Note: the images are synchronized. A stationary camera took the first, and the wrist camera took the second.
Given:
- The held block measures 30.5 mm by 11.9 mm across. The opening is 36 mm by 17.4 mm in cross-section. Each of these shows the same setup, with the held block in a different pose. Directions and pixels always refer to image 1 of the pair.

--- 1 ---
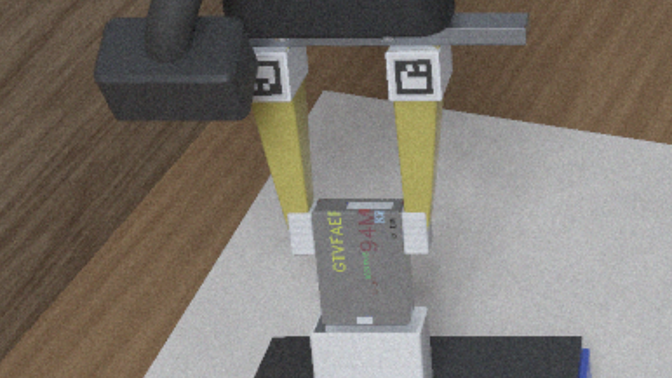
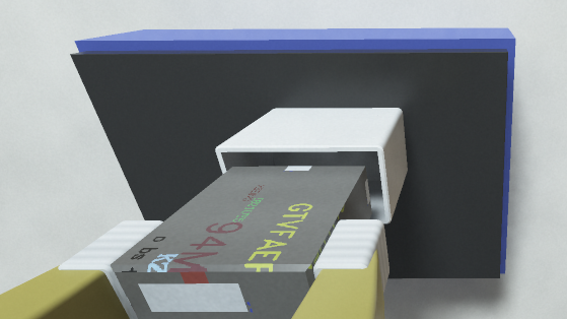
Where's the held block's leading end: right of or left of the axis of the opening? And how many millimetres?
0.0 mm
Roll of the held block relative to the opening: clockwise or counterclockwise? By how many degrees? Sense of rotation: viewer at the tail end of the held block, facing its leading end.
0°
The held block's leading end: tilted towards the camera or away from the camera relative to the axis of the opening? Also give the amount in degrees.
0°
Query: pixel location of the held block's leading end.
[369, 317]
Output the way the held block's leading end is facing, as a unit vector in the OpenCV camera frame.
[0.02, 0.92, 0.38]
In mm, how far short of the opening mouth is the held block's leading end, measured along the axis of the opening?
1.0 mm

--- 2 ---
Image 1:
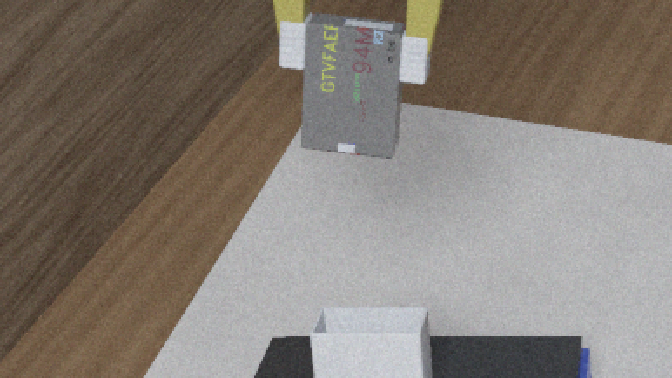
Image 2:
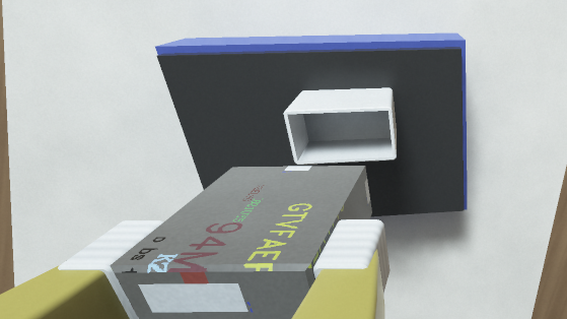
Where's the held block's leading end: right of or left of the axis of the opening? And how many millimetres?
Left, 1.2 mm
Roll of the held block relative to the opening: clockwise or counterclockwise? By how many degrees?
0°
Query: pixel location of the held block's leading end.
[350, 147]
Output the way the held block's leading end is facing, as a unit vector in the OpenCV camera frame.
[-0.12, 0.92, 0.38]
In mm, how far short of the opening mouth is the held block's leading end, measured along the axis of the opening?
69.5 mm

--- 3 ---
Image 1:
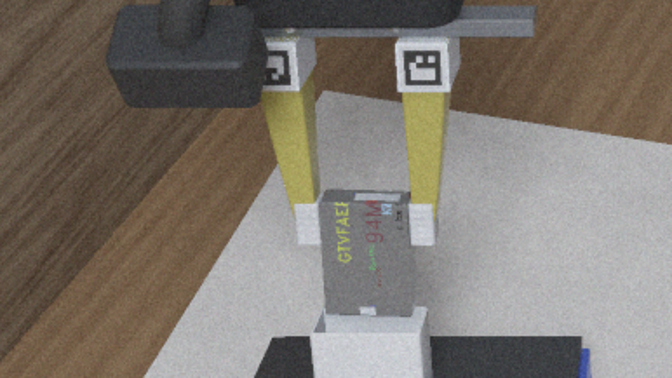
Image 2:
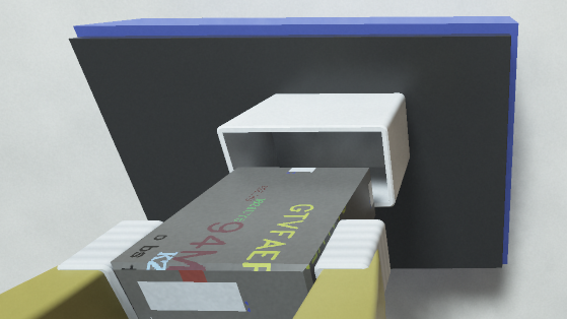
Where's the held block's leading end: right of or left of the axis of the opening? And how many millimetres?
Right, 1.2 mm
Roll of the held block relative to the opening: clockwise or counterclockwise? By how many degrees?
0°
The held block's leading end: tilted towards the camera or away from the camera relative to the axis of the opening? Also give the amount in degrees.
Away, 1°
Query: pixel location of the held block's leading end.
[371, 308]
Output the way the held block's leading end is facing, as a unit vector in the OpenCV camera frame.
[-0.02, 0.92, 0.39]
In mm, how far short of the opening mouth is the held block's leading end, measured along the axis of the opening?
2.1 mm
